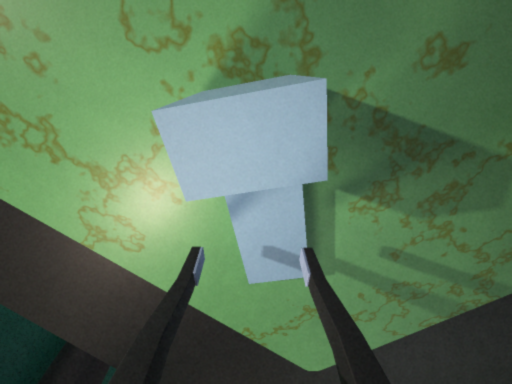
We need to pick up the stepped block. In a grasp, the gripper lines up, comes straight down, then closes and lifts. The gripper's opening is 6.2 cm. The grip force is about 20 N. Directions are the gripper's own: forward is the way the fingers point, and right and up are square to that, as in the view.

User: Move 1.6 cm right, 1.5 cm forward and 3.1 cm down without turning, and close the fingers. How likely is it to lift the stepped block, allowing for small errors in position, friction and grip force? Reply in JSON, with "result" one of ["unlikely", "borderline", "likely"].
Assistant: {"result": "unlikely"}

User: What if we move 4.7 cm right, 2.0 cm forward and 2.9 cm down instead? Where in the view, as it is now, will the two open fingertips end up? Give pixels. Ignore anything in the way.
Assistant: (273, 261) and (351, 262)
